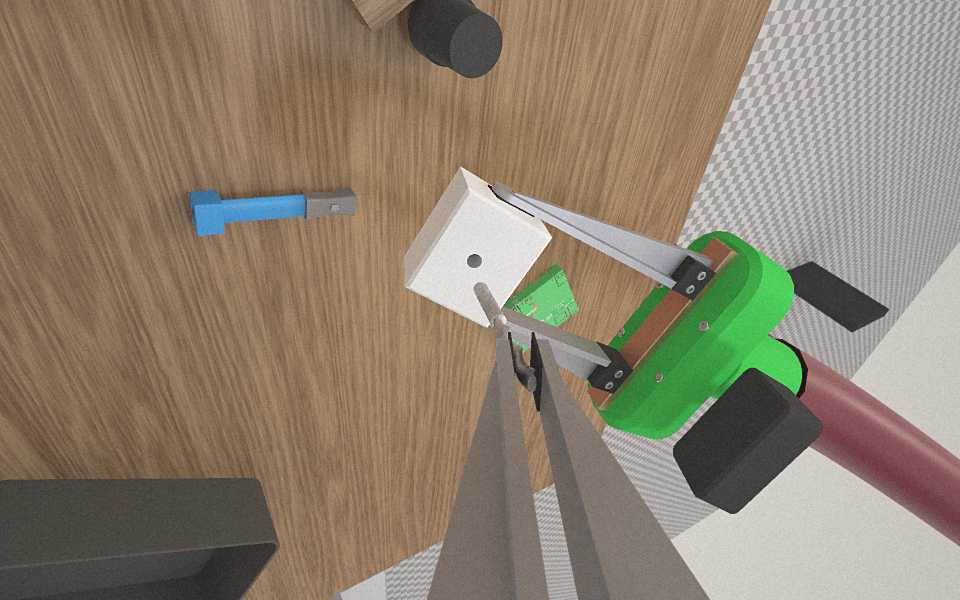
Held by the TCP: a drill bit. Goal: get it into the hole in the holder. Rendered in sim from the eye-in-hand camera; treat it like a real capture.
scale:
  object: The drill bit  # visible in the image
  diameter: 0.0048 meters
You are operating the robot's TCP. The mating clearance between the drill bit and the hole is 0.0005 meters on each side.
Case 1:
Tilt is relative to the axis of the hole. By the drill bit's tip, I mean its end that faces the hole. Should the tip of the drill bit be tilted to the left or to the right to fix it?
The tip should be tilted to the right.

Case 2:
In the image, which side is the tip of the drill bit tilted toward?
Left

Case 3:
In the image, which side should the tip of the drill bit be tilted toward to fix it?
Right

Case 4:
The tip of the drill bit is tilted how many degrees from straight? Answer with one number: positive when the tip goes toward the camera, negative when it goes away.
-5°

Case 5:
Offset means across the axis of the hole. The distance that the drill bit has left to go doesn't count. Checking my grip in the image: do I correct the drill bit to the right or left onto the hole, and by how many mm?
Right, 0.8 mm

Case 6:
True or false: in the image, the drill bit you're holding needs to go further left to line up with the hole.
False

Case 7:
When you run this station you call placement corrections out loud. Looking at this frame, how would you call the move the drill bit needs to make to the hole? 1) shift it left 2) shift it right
2

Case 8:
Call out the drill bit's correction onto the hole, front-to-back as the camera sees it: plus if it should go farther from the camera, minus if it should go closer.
+1.0 mm

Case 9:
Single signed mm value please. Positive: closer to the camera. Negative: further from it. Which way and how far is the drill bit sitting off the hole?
1.0
